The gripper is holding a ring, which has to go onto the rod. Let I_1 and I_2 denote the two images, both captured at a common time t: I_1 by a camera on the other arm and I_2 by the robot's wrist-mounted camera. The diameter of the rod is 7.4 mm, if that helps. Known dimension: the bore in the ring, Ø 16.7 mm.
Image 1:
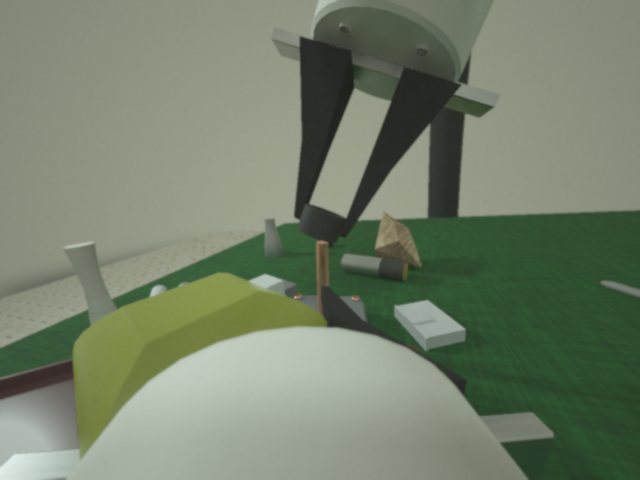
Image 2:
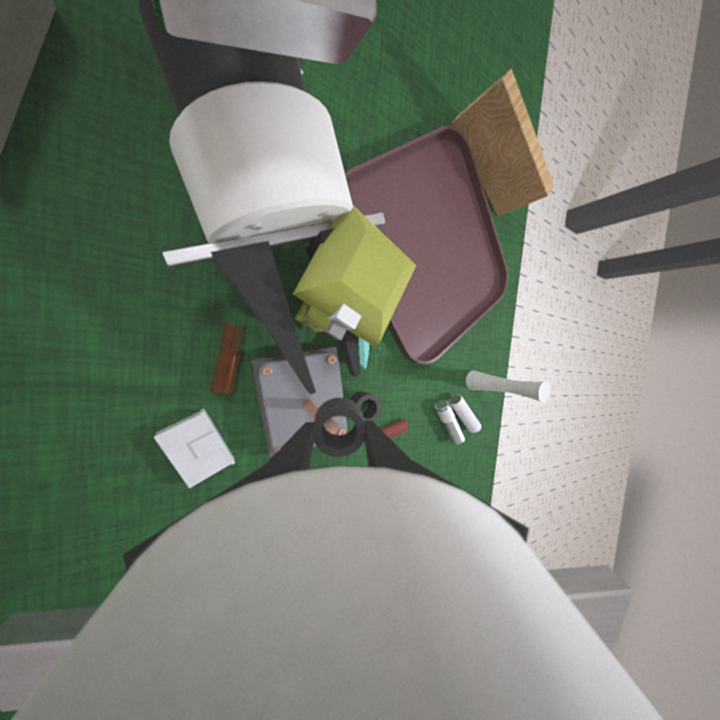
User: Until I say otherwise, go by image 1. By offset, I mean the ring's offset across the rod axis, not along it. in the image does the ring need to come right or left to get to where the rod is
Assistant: right
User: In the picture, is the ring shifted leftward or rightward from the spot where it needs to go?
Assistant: It's shifted leftward.
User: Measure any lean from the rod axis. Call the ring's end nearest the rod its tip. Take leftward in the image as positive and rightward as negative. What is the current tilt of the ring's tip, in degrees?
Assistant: 21.1°
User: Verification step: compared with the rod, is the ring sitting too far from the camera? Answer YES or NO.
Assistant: NO
